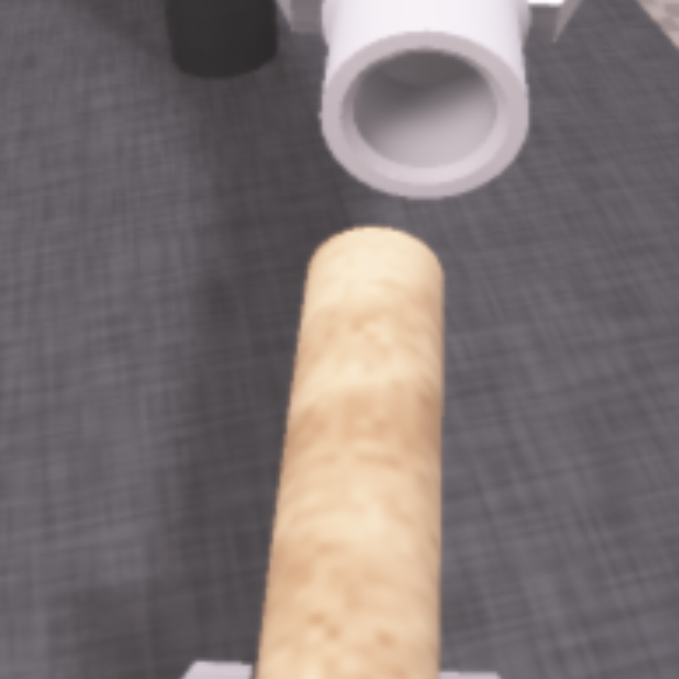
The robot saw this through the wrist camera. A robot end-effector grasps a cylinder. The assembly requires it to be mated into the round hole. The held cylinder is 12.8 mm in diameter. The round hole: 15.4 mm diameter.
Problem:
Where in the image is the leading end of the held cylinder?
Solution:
(375, 280)
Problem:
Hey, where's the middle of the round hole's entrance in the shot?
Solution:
(424, 118)
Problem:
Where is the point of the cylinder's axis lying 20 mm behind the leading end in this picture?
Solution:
(363, 443)
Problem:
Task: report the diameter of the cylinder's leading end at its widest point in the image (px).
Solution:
135
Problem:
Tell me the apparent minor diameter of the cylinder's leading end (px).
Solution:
100
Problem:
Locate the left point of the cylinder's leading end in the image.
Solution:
(308, 278)
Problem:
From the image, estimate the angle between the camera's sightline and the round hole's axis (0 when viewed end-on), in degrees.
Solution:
35.6
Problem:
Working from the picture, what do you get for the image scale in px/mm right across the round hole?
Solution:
9.4
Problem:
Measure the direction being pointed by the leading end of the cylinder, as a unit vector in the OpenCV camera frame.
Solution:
[0.02, -0.75, 0.66]
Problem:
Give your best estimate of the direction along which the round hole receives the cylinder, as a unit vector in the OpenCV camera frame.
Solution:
[0.01, -0.78, 0.63]
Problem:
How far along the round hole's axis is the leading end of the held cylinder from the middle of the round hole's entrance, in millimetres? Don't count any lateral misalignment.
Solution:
21 mm
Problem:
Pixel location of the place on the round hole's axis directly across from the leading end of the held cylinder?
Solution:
(423, 253)
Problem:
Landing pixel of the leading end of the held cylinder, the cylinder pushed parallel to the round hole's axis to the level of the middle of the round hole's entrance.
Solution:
(382, 144)
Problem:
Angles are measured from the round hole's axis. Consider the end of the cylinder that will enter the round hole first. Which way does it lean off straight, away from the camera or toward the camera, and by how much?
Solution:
Away from the camera, 2.3°
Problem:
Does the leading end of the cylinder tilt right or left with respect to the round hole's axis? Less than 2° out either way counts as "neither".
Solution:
neither
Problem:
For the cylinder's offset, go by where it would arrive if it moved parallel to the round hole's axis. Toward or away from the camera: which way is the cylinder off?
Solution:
Away from the camera
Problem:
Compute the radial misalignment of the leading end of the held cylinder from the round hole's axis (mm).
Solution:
6
